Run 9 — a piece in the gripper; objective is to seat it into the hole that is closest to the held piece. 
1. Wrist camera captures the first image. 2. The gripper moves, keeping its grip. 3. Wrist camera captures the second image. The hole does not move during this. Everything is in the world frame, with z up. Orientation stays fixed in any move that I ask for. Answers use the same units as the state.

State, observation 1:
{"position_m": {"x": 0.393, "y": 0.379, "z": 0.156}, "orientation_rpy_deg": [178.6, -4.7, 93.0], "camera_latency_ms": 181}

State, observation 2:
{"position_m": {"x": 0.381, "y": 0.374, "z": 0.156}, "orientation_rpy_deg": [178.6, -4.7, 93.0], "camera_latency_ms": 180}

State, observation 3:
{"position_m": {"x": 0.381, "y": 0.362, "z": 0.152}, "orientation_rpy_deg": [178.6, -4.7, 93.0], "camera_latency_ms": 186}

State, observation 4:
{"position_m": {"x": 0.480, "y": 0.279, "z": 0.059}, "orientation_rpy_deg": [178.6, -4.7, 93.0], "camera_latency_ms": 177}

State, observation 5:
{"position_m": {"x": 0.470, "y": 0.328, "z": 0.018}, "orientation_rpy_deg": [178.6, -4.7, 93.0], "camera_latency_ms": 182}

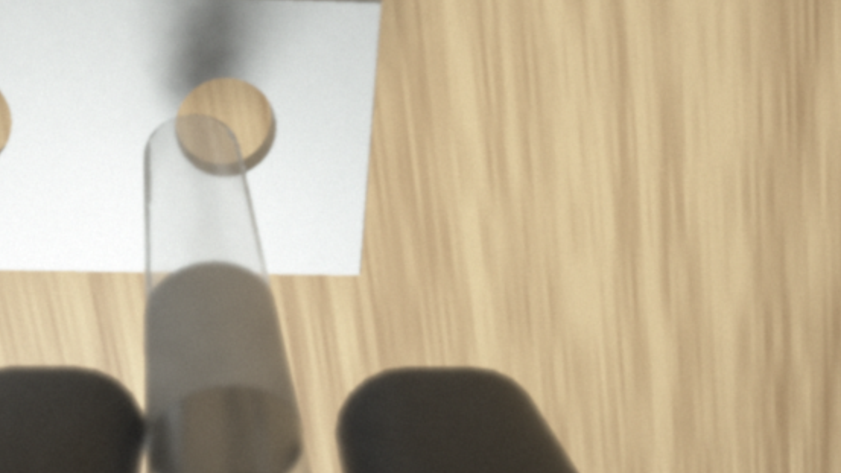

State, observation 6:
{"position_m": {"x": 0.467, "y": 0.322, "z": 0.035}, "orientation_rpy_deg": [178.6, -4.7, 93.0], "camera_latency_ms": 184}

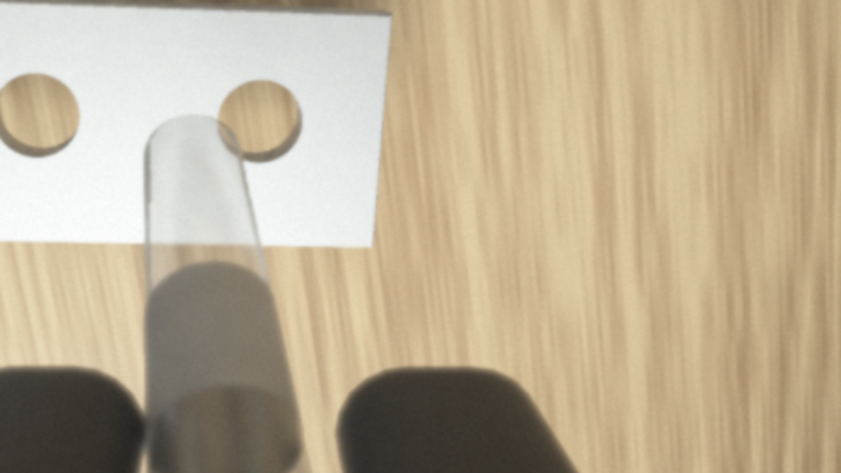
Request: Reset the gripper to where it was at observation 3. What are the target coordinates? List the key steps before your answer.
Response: Now at {"x": 0.467, "y": 0.322, "z": 0.035}
Move by {"x": -0.086, "y": 0.040, "z": 0.117}
x: 0.467 - 0.086 = 0.381
y: 0.322 + 0.040 = 0.362
z: 0.035 + 0.117 = 0.152
Answer: {"x": 0.381, "y": 0.362, "z": 0.152}
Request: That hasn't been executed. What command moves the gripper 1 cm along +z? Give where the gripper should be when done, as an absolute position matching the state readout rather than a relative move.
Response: {"x": 0.467, "y": 0.322, "z": 0.045}
